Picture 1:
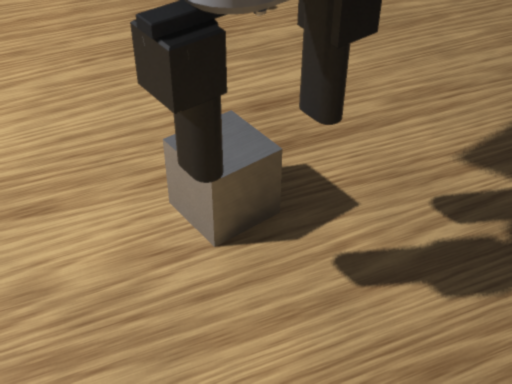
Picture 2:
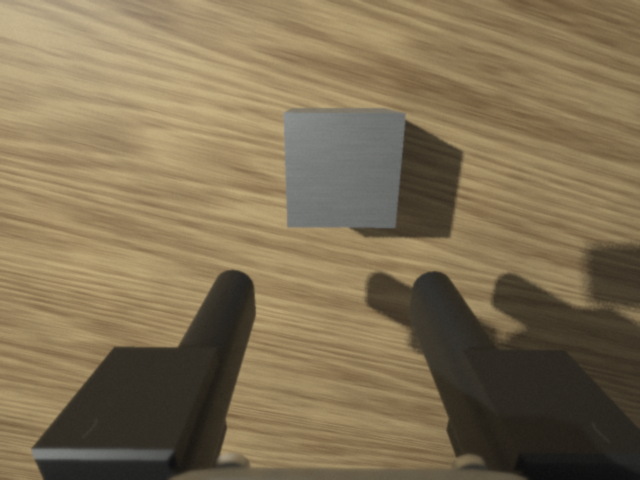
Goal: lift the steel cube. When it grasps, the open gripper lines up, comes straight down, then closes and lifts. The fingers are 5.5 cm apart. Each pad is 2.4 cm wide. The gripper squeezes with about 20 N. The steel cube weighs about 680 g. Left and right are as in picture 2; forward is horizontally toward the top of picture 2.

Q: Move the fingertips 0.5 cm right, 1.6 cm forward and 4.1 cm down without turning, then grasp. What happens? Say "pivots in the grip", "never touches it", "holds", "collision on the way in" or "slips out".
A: holds
